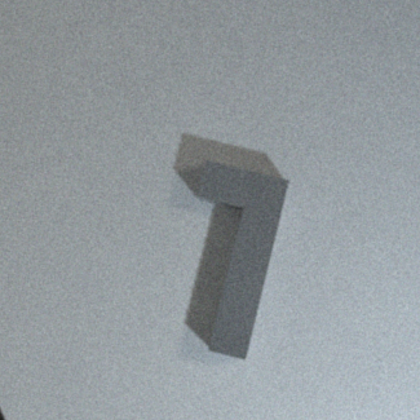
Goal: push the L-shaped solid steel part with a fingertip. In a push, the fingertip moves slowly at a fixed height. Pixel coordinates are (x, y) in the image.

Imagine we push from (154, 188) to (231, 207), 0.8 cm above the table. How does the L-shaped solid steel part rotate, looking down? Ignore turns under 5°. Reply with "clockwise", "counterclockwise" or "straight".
clockwise
